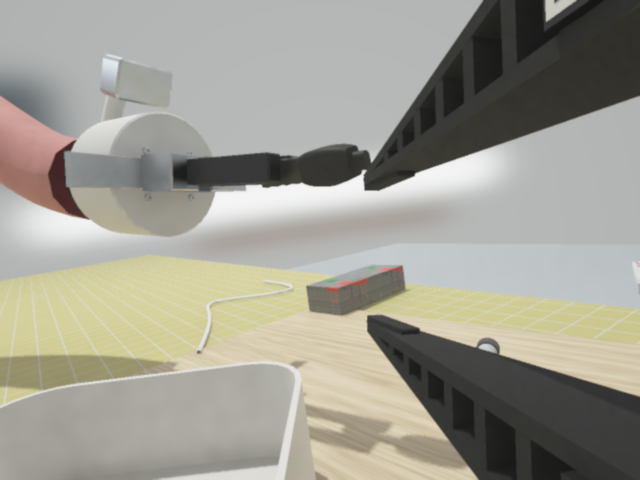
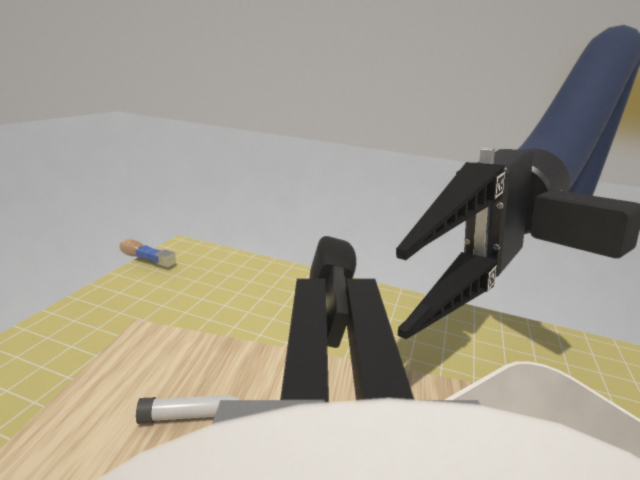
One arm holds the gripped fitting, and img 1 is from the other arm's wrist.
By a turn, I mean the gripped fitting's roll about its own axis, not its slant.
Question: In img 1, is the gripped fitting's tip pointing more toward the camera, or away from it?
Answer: Toward
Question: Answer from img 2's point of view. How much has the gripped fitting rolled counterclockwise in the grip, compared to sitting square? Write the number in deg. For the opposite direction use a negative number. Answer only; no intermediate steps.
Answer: -15.6
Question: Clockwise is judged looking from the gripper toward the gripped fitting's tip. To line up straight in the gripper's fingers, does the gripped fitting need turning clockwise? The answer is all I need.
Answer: No
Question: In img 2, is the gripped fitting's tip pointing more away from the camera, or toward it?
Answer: Away
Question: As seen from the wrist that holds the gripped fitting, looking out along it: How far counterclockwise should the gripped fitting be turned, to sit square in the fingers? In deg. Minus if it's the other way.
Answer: 15.6
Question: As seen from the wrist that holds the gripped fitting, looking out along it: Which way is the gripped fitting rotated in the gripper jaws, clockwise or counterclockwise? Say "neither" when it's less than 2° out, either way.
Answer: Clockwise
